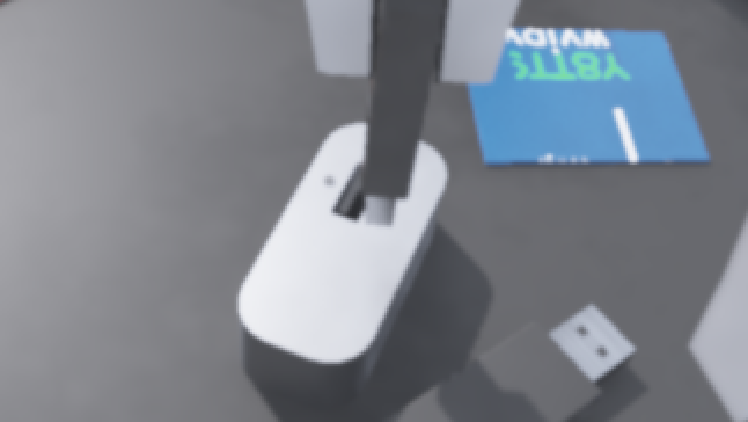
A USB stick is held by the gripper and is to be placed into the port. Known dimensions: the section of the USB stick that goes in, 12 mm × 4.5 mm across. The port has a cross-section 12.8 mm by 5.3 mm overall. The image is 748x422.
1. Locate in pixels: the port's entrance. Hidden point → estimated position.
(357, 191)

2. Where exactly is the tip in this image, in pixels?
(380, 195)

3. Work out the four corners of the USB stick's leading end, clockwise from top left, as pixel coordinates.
(369, 163), (396, 166), (392, 227), (364, 225)

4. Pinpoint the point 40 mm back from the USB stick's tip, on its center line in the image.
(407, 25)

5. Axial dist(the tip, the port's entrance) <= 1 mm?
No

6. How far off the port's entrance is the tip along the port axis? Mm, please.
13 mm

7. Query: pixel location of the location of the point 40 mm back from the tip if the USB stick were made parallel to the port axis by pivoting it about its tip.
(411, 11)

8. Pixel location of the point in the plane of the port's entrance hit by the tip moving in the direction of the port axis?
(372, 242)

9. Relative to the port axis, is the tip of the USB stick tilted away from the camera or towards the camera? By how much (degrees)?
Away, 4 degrees

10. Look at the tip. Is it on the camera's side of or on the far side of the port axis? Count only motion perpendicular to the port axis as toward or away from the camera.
Camera's side

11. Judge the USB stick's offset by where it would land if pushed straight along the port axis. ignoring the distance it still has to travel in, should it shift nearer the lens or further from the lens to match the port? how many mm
further from the lens, 10 mm

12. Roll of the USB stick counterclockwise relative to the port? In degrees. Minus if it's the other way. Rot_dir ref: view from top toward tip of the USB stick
18

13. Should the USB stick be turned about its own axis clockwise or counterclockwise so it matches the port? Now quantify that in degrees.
Clockwise, 18 degrees

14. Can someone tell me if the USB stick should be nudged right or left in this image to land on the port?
It should be nudged left.

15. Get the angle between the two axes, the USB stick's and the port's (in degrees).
4 degrees
